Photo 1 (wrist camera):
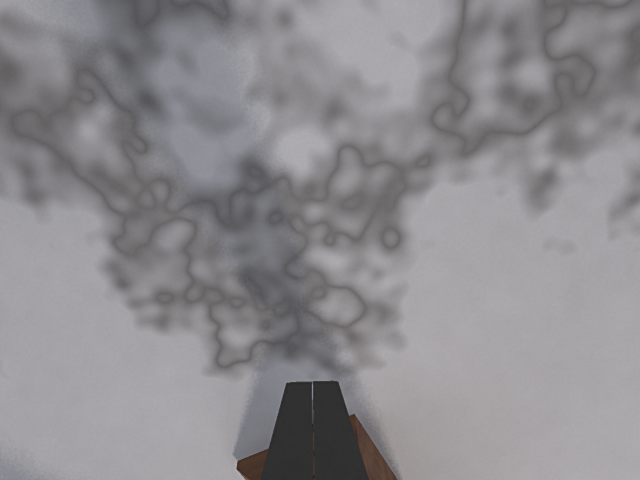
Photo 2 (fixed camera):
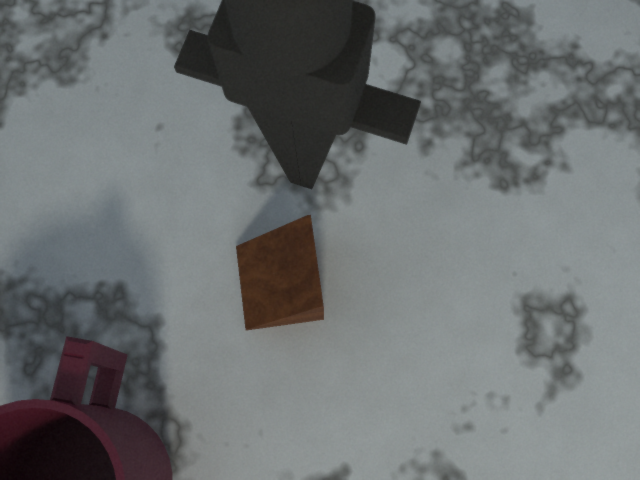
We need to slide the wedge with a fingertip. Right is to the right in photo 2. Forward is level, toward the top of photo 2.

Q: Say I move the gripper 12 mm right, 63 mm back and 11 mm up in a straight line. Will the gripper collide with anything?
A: Yes.
